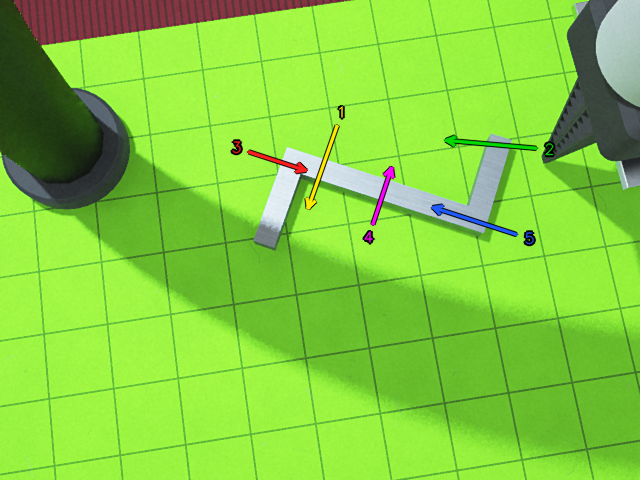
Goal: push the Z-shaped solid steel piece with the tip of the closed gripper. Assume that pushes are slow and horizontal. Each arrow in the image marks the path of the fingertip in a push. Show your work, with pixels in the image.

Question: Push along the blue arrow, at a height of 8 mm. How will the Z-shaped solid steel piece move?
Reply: Center of mass: (383, 192)
Path: (515, 234) to (433, 207)
Looking along the push, its line passes 1 mm right of the center of mass.
That leaves almost no lever to turn it.
Answer: It slides along with almost no turn.
